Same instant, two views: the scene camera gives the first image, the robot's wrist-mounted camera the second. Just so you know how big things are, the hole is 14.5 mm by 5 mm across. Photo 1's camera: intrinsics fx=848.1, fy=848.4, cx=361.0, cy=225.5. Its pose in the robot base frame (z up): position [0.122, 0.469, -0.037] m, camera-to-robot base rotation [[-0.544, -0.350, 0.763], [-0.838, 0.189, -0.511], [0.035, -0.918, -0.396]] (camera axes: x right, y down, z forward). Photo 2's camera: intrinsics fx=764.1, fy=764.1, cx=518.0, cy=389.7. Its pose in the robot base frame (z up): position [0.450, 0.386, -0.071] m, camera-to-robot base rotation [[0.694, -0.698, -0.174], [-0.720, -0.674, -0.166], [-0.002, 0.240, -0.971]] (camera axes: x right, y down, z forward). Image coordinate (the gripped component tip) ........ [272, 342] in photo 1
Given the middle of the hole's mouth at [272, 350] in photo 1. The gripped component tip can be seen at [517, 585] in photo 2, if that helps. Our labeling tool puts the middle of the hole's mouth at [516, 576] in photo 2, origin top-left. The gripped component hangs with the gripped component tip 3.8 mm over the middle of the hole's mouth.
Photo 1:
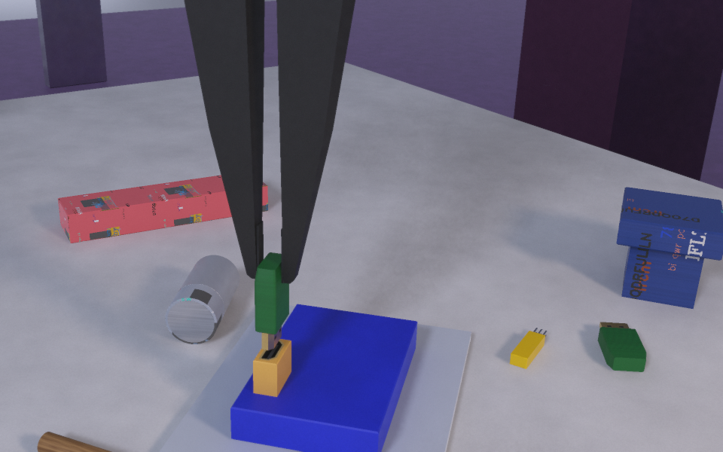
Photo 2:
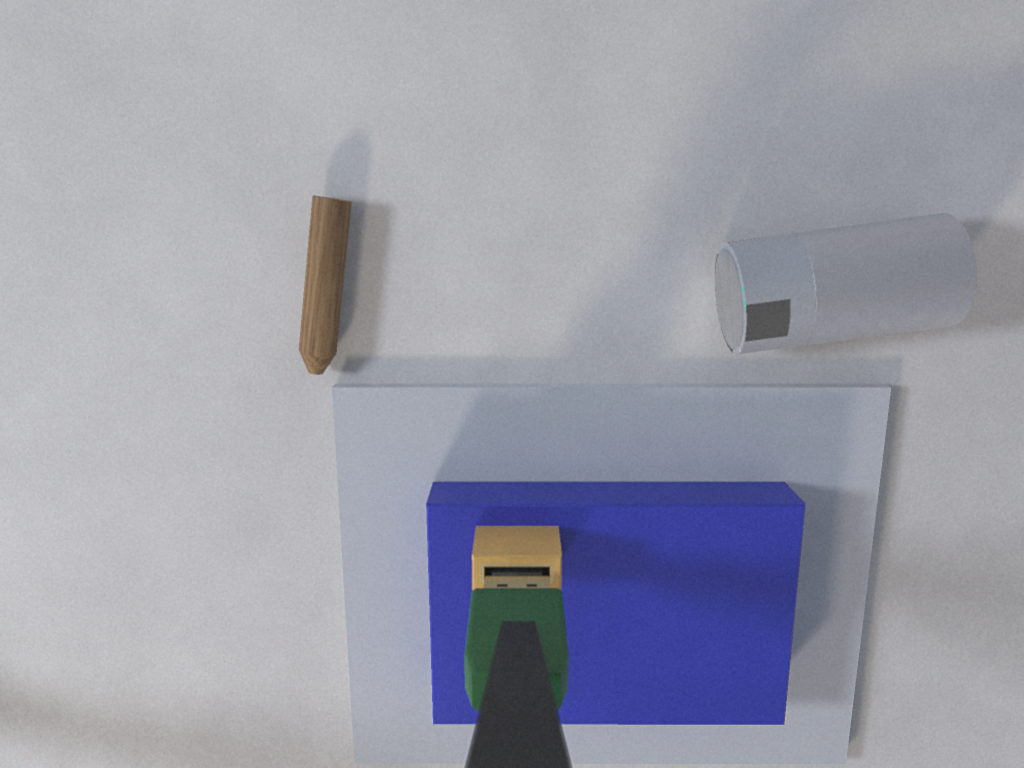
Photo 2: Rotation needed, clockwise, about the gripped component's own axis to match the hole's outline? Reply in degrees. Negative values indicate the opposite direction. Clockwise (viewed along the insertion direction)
0

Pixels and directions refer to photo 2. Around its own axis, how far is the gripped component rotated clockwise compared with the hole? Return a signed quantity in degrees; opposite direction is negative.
0
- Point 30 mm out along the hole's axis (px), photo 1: [272, 285]
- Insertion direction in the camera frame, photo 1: [-0.03, 0.92, 0.40]
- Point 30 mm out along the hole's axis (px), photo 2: [516, 654]
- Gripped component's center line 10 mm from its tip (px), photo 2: [517, 609]
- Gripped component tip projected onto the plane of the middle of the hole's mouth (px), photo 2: [517, 576]
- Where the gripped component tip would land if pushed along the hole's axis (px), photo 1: [272, 350]
